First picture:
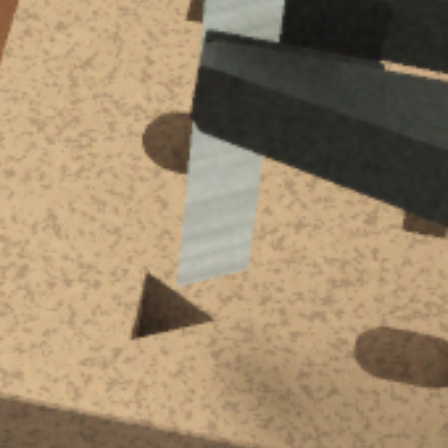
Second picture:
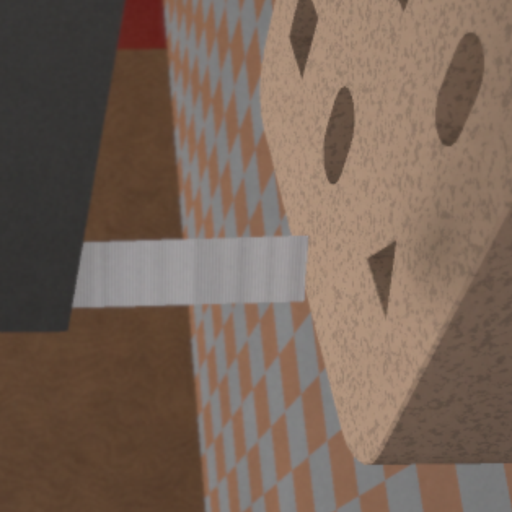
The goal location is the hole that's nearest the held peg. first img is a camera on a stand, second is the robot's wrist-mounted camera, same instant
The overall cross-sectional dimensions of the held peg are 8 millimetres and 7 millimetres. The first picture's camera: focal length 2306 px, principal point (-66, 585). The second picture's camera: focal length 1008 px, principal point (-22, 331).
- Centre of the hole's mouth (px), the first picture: (164, 309)
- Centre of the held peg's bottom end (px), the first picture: (204, 263)
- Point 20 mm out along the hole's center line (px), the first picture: (184, 188)
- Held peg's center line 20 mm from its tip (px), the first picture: (219, 128)
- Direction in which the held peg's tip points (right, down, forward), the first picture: [0.02, 0.55, 0.83]
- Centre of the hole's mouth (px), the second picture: (382, 272)
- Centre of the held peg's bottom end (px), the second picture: (302, 262)
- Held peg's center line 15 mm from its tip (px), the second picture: (173, 266)
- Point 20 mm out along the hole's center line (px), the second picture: (215, 275)
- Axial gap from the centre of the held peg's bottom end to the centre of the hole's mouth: 10.6 mm
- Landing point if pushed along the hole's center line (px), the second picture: (393, 261)
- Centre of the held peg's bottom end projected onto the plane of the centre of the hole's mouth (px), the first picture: (193, 324)

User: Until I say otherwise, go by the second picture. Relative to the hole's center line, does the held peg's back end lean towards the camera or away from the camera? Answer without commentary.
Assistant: Away

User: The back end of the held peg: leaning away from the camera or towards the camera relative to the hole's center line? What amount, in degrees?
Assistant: 3 degrees away

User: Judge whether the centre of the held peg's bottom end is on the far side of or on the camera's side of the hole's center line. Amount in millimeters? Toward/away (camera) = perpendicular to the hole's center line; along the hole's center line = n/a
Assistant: 3.4 mm to the camera's side
